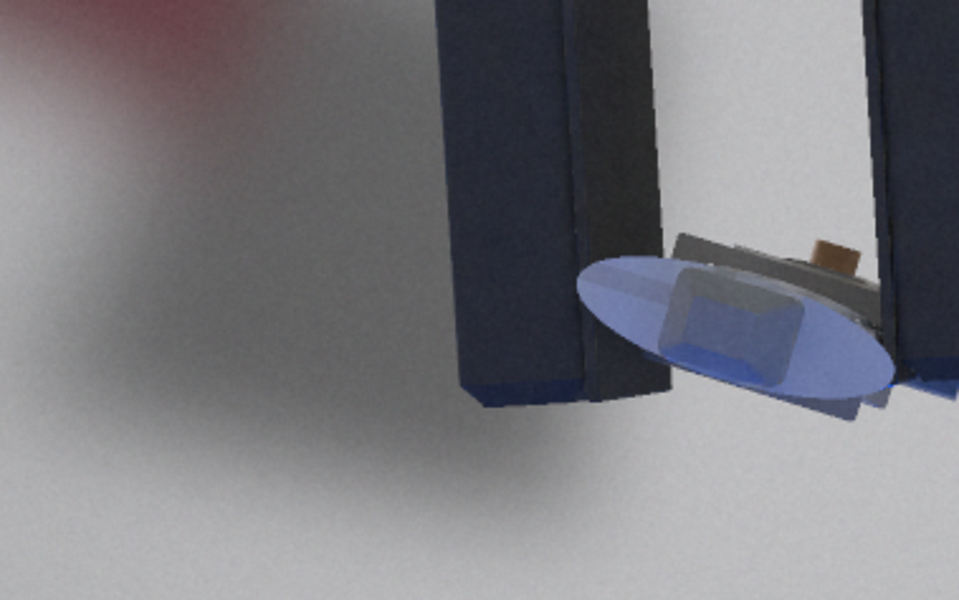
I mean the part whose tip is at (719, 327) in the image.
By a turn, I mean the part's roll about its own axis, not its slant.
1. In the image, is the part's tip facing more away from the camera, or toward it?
Toward
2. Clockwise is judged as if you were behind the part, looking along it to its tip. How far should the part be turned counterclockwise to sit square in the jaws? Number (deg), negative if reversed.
-21
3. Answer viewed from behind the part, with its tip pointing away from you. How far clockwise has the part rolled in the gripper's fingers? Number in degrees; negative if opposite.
-21
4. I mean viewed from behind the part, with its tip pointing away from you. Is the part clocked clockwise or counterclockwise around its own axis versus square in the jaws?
Counterclockwise
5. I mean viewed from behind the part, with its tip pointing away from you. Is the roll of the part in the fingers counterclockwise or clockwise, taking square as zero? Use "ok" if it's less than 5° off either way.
Counterclockwise
